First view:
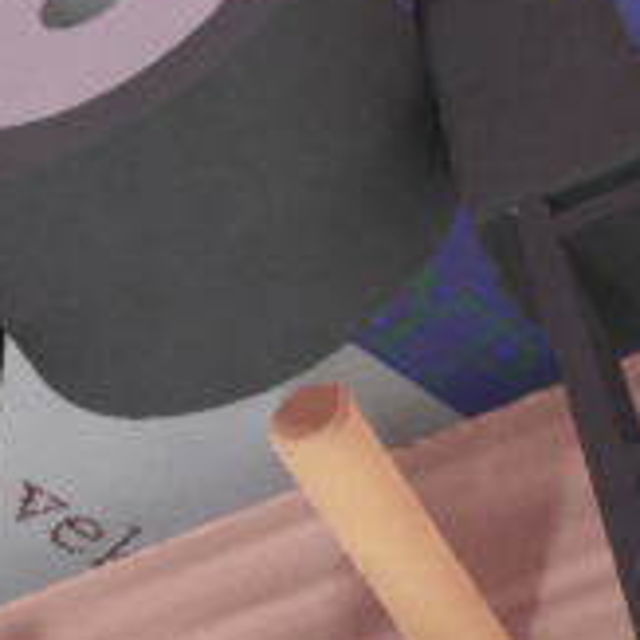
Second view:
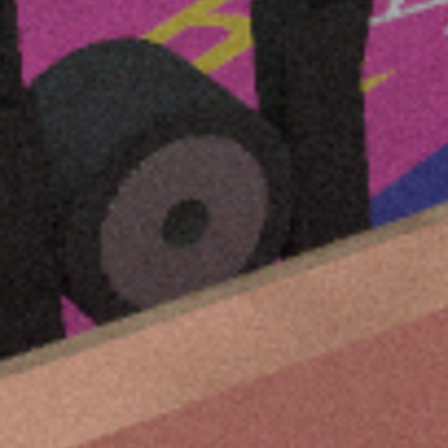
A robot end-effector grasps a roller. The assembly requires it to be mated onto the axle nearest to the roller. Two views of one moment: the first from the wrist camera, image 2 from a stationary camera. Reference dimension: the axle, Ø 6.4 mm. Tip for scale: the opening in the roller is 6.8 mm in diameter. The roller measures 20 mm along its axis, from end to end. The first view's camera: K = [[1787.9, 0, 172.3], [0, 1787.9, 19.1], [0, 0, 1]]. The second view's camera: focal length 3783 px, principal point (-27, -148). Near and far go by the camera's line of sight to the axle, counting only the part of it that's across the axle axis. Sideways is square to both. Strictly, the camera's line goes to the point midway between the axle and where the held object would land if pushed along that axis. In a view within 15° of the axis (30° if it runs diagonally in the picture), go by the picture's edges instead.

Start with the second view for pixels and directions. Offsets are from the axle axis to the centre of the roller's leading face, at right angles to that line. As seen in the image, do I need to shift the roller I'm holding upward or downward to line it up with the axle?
downward
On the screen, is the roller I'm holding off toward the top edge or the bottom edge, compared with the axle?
top
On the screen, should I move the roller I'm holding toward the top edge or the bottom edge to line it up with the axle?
bottom
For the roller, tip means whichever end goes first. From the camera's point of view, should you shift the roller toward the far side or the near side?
The near side
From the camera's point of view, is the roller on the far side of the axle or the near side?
The far side
